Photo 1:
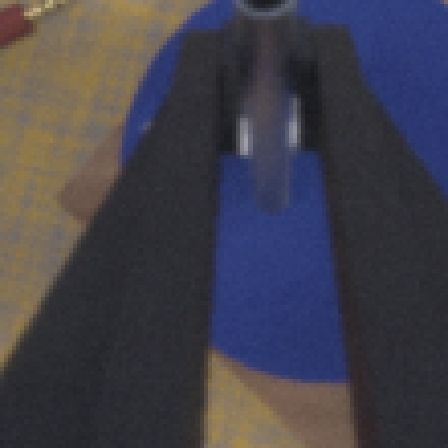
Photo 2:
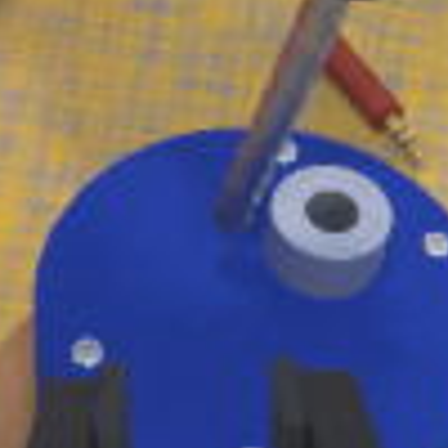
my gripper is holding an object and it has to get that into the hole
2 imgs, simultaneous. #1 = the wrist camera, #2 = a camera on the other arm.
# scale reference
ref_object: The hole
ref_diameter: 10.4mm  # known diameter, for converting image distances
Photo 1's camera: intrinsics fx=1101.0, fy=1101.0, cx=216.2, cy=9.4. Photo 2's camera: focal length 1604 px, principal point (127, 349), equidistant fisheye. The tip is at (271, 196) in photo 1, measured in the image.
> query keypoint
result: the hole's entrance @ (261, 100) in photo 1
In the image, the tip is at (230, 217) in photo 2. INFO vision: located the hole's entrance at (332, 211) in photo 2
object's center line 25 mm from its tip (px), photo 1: (270, 165)
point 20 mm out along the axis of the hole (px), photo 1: (247, 83)
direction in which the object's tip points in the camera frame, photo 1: [0.05, 0.37, 0.93]
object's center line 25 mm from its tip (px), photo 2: (265, 138)
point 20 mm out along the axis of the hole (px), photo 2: (347, 138)
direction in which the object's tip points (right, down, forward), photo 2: [-0.19, 0.47, 0.86]
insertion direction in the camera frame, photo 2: [-0.04, 0.57, 0.82]
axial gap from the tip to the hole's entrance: 1.5 mm
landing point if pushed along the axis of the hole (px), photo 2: (229, 222)
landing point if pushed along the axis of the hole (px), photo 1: (272, 196)

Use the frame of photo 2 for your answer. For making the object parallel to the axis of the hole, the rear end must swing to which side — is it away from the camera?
yes

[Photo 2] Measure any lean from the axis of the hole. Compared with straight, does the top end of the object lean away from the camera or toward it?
toward

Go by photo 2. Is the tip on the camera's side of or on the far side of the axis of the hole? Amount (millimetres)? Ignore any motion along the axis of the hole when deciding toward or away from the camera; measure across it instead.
7.2 mm to the camera's side

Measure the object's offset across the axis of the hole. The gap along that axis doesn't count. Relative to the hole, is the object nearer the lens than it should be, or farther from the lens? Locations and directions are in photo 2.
Nearer

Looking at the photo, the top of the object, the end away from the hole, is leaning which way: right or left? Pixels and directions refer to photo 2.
right

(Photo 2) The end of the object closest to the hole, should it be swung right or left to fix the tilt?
It should be swung right.
